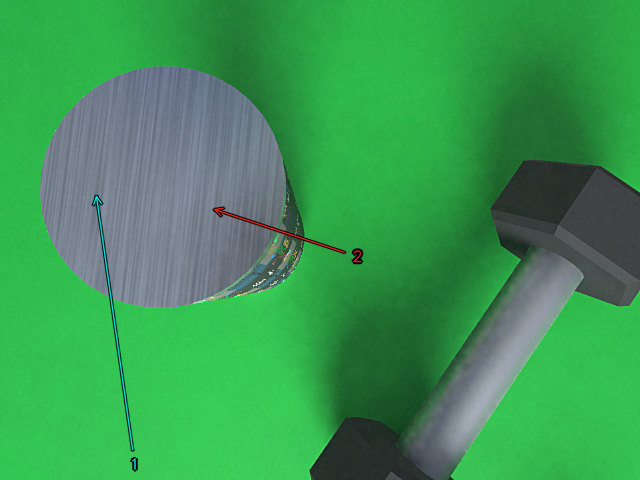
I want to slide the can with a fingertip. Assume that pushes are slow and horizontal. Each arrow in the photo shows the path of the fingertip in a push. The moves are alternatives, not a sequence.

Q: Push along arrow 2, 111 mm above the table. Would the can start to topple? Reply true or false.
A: true

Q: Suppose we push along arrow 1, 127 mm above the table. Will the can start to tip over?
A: Yes.

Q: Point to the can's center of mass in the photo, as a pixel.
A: (222, 221)
